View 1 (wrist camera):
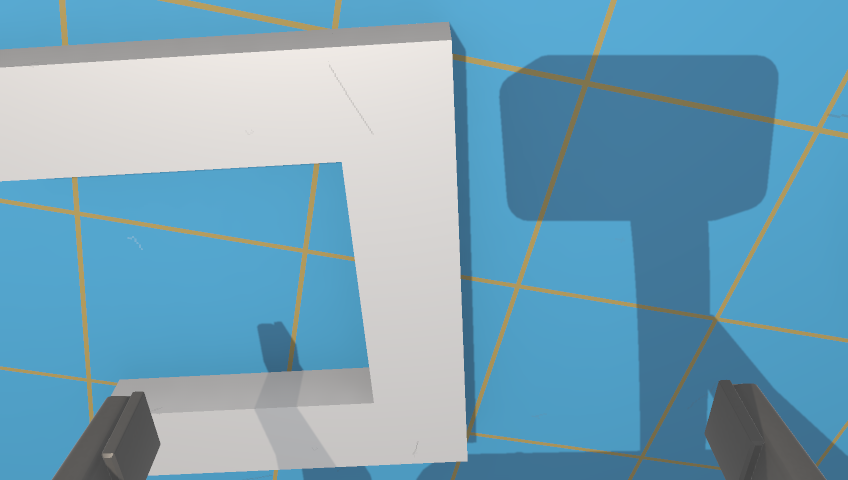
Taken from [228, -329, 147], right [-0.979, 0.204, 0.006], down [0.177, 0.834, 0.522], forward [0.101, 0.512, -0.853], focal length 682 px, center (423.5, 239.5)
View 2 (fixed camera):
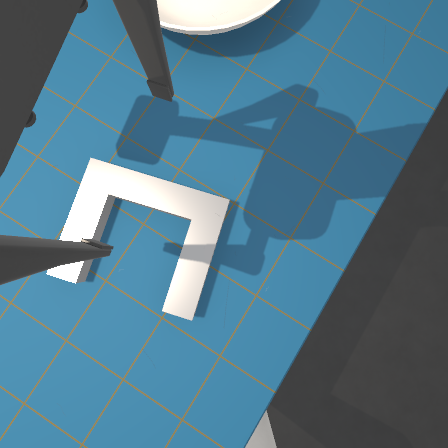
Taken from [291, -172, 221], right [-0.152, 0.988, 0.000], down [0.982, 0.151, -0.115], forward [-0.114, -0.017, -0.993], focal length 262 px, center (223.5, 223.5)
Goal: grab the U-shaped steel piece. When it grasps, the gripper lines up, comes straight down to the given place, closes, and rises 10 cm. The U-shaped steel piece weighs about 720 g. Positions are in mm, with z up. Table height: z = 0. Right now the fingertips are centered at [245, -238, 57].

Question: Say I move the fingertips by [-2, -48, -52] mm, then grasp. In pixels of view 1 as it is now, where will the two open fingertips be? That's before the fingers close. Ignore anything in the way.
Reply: [150, 73] and [633, 63]

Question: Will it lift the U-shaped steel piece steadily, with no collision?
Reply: No.

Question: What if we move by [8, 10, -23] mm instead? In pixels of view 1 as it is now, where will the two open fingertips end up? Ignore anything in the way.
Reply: [173, 376] and [635, 367]

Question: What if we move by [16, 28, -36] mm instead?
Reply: [187, 396] and [592, 388]
